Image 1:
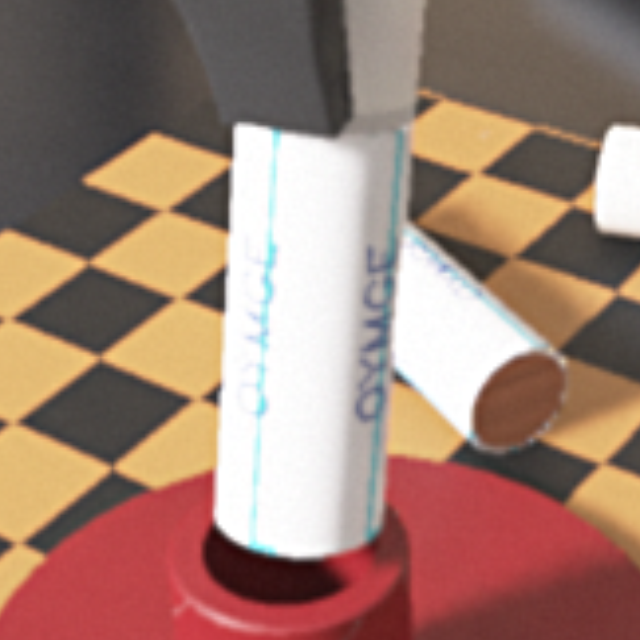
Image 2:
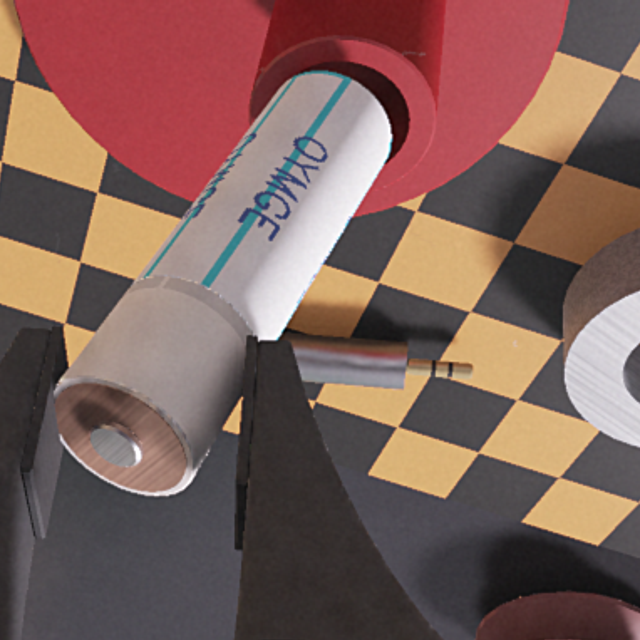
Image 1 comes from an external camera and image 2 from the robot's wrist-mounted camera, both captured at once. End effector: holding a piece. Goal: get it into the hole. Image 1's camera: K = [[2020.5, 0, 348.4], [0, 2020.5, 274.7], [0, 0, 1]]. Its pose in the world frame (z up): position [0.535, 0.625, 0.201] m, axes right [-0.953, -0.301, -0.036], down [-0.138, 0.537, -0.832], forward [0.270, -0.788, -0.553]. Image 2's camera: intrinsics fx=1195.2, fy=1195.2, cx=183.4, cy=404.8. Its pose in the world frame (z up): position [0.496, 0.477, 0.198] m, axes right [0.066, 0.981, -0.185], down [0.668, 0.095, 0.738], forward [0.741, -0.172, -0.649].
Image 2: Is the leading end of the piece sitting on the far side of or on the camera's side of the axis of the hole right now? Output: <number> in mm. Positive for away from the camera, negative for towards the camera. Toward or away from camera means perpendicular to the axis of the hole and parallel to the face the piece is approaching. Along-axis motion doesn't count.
-1
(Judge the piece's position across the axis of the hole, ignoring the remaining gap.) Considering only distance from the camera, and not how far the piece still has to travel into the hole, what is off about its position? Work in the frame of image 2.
It is too close to the camera
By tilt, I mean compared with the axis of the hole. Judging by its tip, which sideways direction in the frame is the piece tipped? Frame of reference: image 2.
Right
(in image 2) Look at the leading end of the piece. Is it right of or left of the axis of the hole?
left
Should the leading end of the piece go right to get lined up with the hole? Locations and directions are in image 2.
yes
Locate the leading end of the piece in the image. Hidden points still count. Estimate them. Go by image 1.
[299, 519]
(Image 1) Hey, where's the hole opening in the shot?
[288, 545]
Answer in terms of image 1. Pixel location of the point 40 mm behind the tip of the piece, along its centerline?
[322, 177]
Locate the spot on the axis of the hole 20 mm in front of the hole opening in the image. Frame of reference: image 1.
[279, 403]
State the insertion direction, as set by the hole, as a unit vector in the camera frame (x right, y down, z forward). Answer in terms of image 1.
[0.04, 0.83, 0.55]
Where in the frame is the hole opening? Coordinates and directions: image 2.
[340, 121]
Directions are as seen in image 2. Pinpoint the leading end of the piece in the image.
[330, 127]
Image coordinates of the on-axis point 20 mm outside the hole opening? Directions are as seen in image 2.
[325, 207]
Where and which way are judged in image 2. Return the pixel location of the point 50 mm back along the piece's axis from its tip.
[178, 352]
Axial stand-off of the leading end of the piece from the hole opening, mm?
3 mm
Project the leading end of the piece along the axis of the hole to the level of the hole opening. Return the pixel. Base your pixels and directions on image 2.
[332, 114]
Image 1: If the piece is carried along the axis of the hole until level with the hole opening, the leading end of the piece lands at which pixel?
[300, 540]
